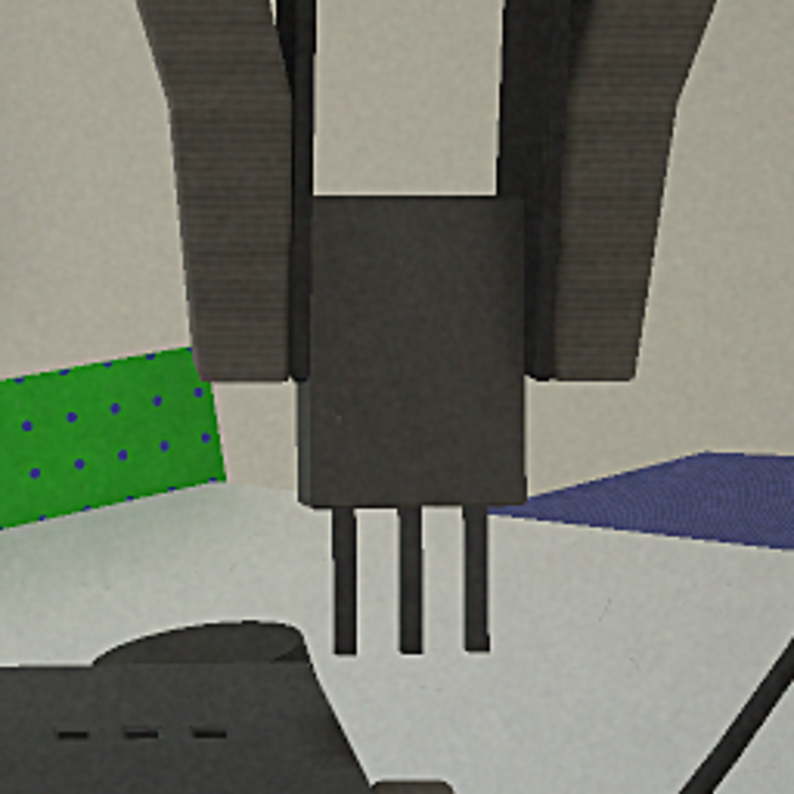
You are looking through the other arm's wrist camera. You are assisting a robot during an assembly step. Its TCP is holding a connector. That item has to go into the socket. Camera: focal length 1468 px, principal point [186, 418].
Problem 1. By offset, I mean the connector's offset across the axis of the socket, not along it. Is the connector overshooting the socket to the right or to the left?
right
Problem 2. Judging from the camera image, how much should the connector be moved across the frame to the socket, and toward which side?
20 mm toward the left
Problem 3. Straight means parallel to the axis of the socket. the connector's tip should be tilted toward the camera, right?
no
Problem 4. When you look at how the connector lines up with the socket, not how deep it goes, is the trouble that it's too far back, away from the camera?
Yes
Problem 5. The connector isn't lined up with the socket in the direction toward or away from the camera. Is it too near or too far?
Too far
